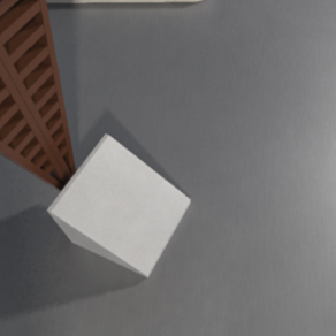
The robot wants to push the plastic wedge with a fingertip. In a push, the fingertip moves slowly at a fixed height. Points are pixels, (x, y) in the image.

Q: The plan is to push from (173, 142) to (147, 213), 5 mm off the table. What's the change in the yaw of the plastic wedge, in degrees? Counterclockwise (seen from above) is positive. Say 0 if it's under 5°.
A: -26
